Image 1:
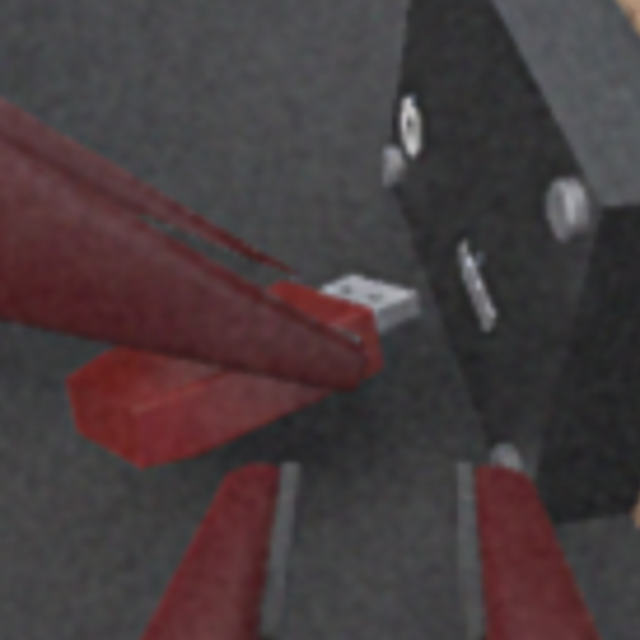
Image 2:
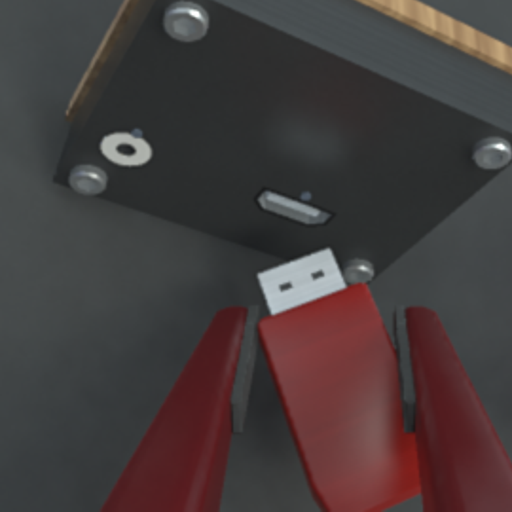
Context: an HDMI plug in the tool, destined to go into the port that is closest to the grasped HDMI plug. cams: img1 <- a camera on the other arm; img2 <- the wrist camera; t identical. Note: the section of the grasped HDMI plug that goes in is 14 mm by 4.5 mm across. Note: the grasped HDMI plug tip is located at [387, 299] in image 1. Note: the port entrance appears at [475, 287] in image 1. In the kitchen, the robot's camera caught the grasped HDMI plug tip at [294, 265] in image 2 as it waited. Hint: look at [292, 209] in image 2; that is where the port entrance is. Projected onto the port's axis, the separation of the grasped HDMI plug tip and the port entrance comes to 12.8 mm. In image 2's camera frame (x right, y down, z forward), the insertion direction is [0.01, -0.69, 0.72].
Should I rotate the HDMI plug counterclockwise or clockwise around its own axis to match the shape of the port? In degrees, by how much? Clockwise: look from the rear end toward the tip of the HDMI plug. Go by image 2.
Clockwise, 31°

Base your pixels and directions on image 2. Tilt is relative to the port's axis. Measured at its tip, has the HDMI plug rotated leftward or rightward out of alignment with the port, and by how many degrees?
Leftward, 23°

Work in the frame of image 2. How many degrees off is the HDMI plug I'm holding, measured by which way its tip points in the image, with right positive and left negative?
-23°

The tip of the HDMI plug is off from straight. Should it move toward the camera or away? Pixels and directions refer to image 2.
away

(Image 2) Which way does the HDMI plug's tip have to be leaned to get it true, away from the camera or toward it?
Away

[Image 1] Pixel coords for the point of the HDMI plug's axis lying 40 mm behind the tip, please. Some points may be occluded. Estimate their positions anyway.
[123, 412]

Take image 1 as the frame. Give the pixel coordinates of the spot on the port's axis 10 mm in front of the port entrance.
[405, 296]

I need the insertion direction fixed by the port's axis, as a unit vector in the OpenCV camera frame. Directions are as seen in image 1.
[0.96, -0.07, 0.27]

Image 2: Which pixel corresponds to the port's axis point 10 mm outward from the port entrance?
[289, 253]

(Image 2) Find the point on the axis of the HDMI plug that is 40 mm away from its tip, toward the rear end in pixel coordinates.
[380, 486]

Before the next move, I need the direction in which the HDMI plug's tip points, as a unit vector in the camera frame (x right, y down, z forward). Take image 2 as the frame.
[-0.37, -0.73, 0.58]

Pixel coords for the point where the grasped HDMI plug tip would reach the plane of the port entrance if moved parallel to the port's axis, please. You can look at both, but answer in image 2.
[297, 209]

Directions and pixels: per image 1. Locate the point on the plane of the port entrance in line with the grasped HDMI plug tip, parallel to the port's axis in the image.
[477, 288]
